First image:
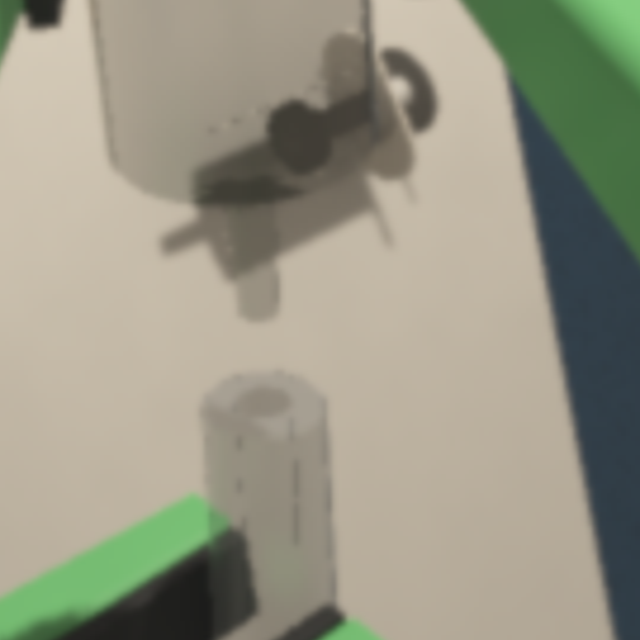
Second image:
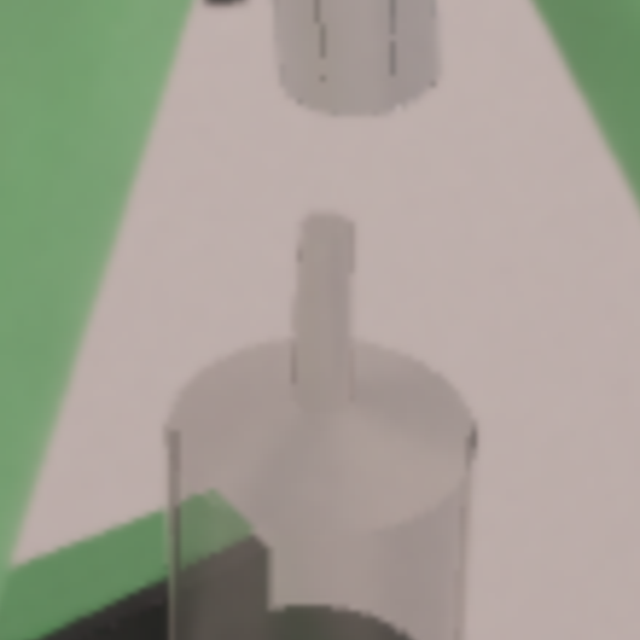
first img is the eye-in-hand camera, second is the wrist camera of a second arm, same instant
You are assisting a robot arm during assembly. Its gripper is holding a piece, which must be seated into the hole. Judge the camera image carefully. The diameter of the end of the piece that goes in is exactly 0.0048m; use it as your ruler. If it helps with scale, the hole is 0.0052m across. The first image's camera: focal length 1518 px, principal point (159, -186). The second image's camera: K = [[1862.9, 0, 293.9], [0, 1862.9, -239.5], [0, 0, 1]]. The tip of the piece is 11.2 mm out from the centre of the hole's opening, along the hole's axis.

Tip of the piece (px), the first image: (258, 308)
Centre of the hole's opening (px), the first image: (263, 402)
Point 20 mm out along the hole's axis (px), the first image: (251, 196)
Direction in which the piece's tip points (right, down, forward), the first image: [0.10, 0.95, 0.28]
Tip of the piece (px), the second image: (325, 225)
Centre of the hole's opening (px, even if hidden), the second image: (359, 74)
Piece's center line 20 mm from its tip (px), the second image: (320, 458)
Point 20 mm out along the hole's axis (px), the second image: (373, 299)
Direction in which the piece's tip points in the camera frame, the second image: [0.01, -0.95, -0.30]
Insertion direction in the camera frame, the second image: [-0.07, -0.92, -0.39]
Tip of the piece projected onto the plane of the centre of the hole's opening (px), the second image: (315, 95)
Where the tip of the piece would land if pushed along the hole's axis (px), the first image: (265, 425)
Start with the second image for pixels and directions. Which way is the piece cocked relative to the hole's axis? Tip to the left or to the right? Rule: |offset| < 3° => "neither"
Right
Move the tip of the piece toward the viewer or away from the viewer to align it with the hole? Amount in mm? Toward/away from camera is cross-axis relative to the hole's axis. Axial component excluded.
2 mm away
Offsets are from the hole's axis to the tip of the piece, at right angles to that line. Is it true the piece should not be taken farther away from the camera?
No
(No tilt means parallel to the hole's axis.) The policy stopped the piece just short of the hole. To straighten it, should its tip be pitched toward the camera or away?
Its tip should be pitched toward the camera.
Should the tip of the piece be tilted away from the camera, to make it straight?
No
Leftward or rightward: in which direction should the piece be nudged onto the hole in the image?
Rightward
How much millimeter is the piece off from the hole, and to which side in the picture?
3 mm to the left
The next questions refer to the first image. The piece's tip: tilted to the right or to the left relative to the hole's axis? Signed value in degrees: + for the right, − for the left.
1.9
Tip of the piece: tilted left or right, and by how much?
Right by 1.9°
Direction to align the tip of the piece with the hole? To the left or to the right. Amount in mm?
0 mm
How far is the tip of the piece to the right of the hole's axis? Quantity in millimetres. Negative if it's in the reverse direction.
0
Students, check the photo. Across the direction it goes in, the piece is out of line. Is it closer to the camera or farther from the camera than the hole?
Closer
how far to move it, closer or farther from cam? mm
farther, 4 mm
